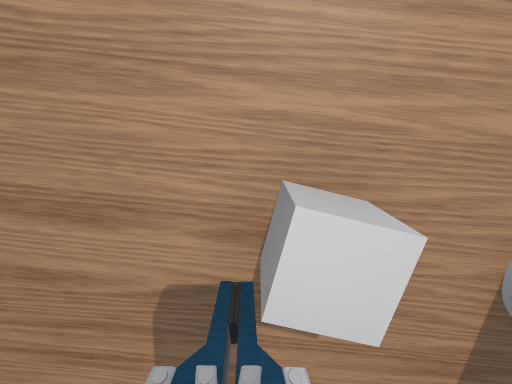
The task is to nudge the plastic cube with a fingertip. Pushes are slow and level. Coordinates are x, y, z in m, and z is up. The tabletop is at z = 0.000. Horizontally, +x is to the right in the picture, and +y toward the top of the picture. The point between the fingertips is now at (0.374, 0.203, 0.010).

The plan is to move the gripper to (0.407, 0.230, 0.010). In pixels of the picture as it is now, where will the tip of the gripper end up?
(309, 241)

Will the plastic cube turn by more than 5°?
Yes
